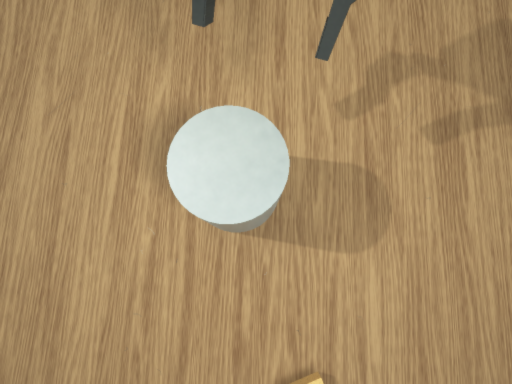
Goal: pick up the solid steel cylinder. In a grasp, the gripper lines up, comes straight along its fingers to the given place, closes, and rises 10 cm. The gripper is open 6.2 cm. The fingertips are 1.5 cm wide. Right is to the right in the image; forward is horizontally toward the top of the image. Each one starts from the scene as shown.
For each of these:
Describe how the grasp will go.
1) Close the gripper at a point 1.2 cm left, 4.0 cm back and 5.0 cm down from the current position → It slips out as the fingers close.
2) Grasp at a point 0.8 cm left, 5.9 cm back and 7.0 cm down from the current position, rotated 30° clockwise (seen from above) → A finger hits the solid steel cylinder on the way in.
